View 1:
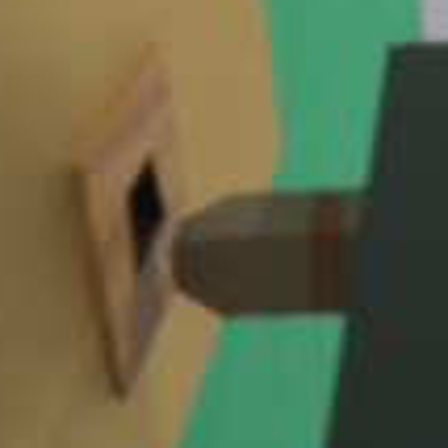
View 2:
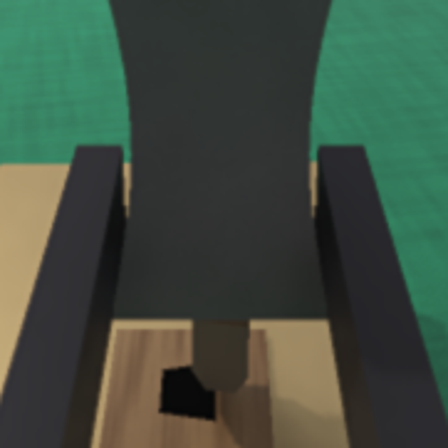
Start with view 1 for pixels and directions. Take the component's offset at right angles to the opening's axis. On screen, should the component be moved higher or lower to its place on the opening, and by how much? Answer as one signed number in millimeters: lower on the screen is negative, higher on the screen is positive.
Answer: +3.4 mm
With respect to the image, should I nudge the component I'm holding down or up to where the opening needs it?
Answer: up
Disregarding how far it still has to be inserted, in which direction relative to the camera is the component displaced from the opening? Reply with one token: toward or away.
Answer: away
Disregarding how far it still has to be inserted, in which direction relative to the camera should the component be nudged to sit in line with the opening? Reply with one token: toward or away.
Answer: toward
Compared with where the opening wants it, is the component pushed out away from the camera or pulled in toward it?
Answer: Pushed out
